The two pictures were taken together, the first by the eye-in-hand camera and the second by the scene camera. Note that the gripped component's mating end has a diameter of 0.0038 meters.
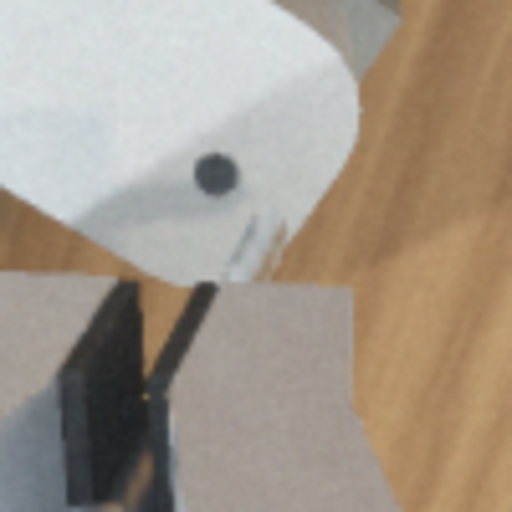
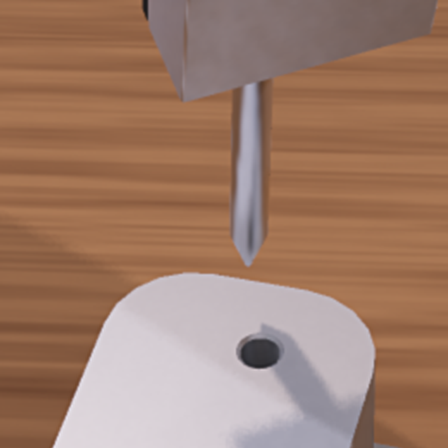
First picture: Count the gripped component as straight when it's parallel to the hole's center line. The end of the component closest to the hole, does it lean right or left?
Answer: It leans right.
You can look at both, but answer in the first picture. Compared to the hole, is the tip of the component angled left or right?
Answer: Right.
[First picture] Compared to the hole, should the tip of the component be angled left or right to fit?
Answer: Left.
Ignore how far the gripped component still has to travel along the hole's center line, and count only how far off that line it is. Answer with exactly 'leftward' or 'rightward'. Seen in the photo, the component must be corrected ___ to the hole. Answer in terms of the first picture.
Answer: leftward
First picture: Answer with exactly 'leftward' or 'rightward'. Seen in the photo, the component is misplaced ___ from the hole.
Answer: rightward
